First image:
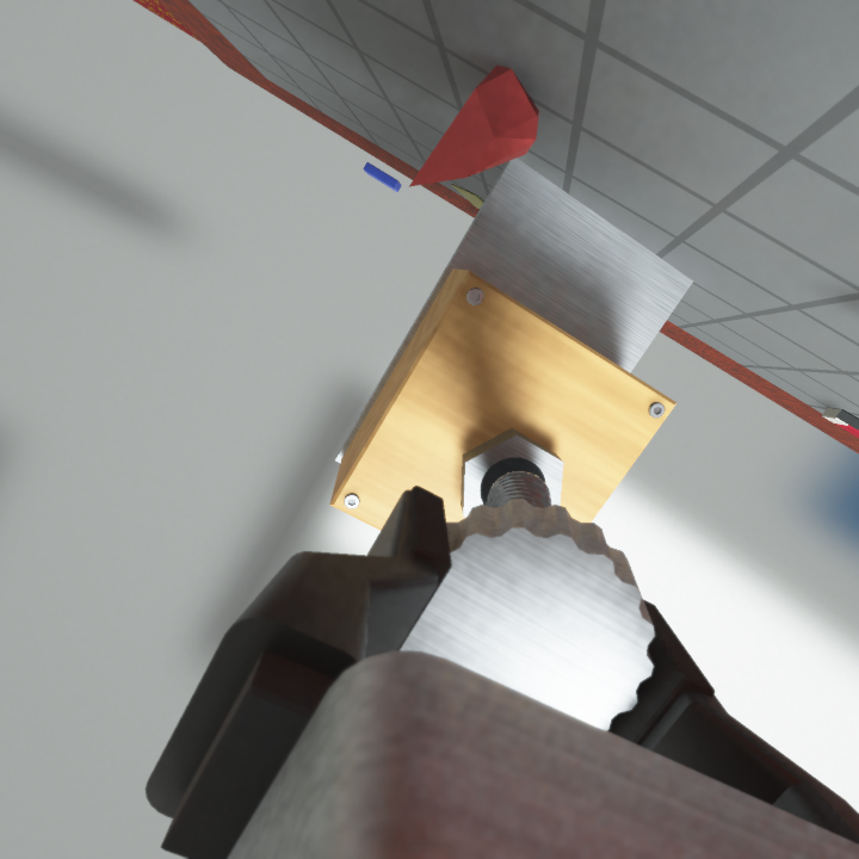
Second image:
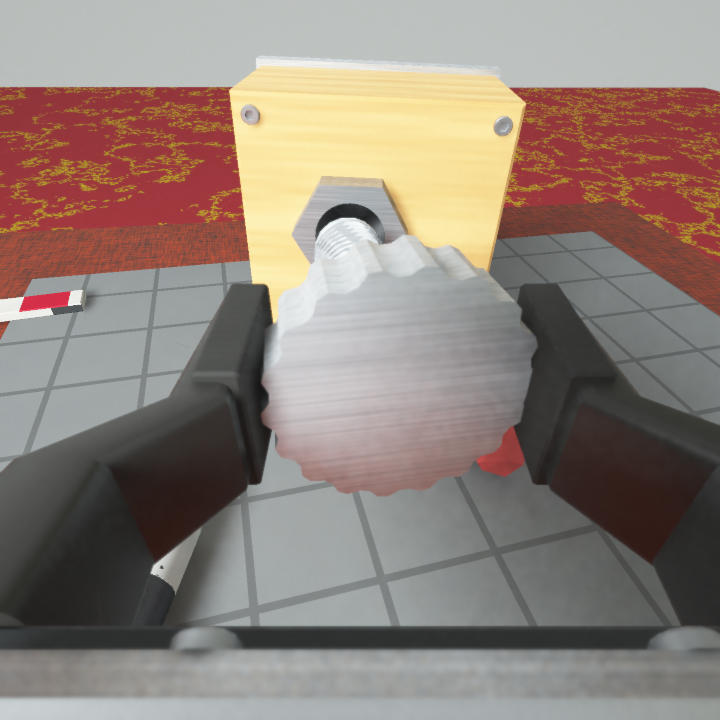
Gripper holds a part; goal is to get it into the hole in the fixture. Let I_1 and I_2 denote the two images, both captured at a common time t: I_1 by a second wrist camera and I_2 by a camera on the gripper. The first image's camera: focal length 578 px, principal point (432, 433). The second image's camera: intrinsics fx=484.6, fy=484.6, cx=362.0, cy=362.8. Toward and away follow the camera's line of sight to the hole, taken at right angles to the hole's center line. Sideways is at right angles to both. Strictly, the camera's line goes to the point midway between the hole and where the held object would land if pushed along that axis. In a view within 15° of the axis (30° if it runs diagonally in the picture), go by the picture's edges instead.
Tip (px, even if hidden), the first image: (519, 500)
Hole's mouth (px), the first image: (513, 489)
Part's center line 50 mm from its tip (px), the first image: (520, 585)
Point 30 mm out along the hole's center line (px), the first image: (535, 531)
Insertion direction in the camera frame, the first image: [-0.07, -0.28, 0.96]
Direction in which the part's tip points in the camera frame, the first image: [0.14, -0.27, 0.95]
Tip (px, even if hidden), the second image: (347, 250)
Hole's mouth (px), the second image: (350, 237)
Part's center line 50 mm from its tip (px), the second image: (379, 335)
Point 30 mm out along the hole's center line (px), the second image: (344, 286)
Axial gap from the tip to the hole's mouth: 8.6 mm
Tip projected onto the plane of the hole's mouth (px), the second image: (348, 237)
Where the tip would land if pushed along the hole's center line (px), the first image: (514, 489)
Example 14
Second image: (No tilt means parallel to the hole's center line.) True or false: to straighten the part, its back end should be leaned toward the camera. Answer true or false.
false
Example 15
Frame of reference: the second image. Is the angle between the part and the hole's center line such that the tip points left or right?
Left
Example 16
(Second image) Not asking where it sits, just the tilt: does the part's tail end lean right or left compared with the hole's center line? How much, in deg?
Right, 10 degrees
